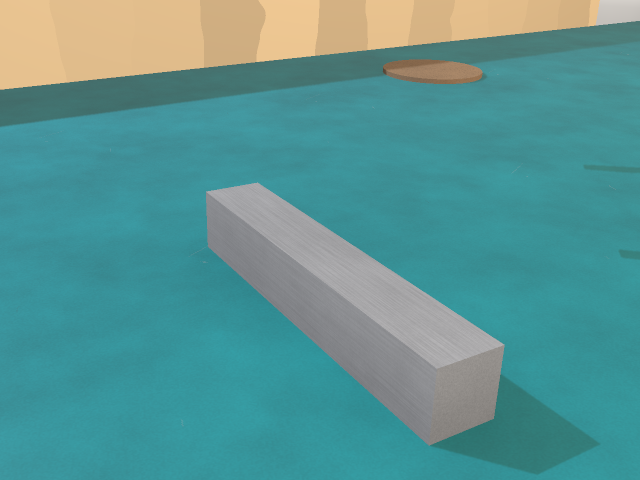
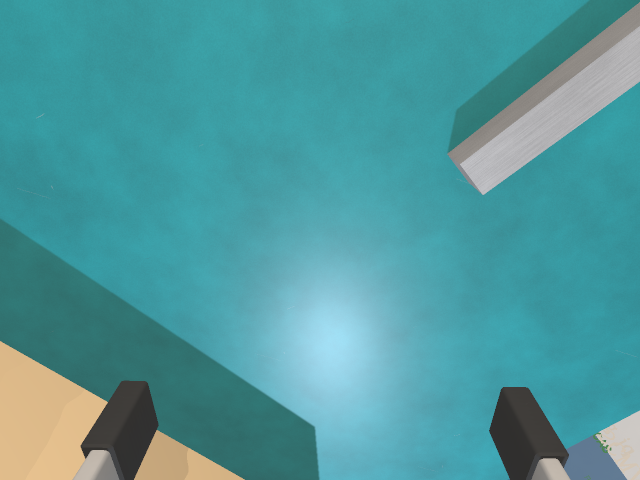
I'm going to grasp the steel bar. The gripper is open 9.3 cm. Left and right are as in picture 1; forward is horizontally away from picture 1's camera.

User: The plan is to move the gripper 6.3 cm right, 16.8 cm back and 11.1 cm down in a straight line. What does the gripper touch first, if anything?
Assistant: Nothing
